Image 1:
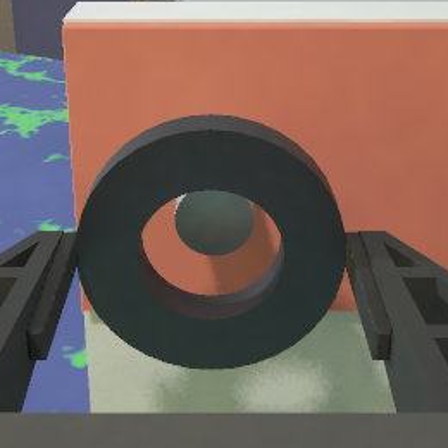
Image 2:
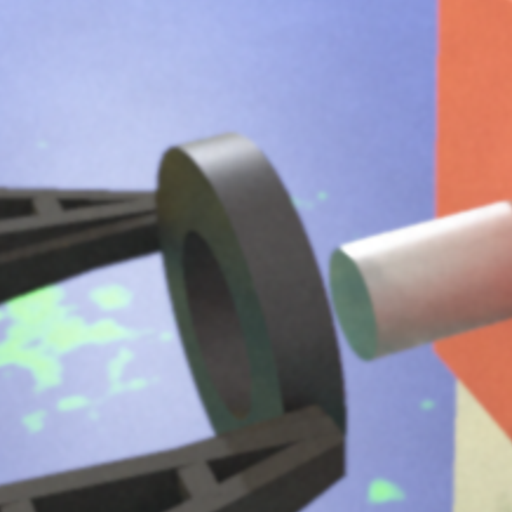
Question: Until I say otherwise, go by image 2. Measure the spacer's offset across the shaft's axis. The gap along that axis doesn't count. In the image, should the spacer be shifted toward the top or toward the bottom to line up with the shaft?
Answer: Toward the bottom
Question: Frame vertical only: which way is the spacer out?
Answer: Toward the top
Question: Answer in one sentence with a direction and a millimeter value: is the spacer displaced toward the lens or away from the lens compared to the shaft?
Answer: It is displaced 0.9 mm toward the lens.
